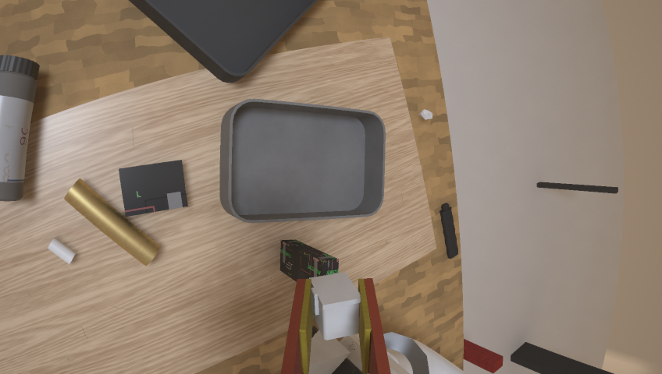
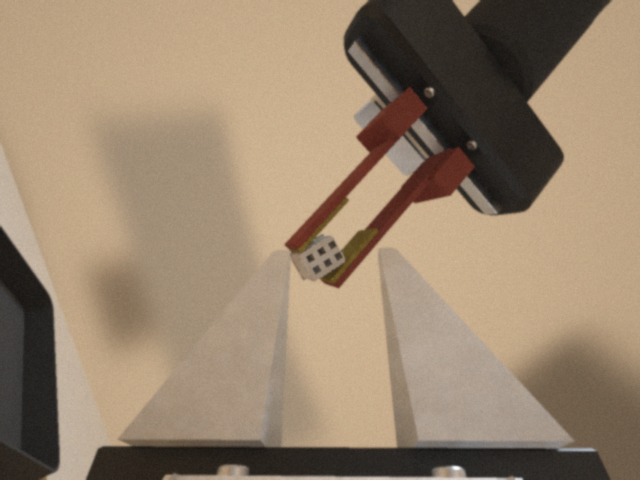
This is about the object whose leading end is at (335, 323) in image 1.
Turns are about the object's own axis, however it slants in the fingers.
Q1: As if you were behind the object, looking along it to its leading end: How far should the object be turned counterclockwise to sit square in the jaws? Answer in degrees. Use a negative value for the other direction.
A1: -16.6
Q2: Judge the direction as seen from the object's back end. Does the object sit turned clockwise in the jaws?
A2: no
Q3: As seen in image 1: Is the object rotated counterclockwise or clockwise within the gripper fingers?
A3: counterclockwise
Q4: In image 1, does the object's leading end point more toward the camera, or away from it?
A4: away
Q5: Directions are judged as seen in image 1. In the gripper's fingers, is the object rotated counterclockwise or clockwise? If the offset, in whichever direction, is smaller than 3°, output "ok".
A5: counterclockwise
